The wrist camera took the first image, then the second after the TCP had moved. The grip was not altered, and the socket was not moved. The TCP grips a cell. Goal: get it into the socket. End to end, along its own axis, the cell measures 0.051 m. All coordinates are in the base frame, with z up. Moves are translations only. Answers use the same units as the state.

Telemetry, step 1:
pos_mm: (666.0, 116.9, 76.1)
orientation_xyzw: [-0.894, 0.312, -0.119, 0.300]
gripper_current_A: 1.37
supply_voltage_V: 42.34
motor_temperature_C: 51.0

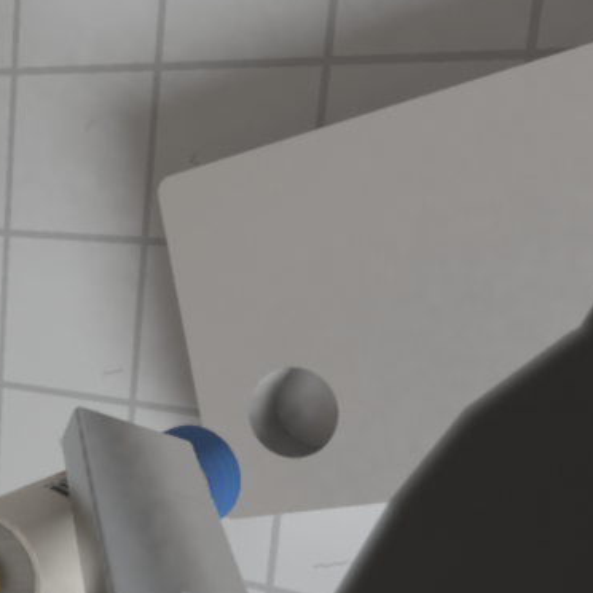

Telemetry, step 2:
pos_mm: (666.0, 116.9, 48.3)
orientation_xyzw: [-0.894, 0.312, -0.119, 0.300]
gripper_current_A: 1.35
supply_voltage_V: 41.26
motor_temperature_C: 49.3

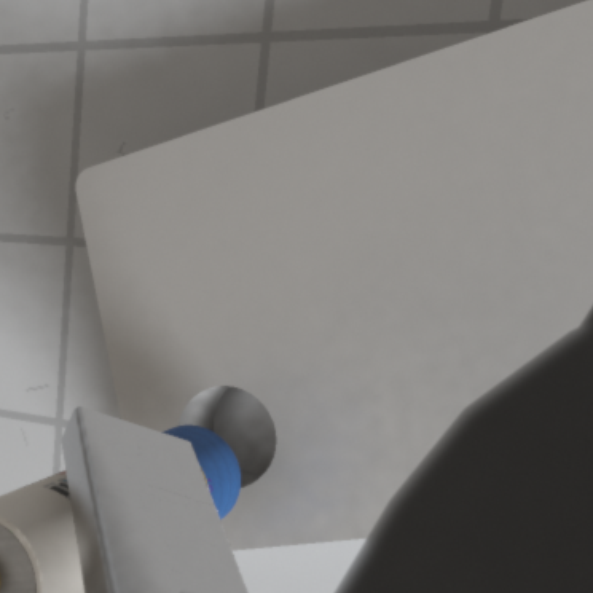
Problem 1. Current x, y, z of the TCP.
(666.0, 116.9, 48.3)
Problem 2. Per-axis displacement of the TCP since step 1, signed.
(0.0, 0.0, -27.8)
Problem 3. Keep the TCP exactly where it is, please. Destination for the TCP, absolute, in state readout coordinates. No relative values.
(666.0, 116.9, 48.3)
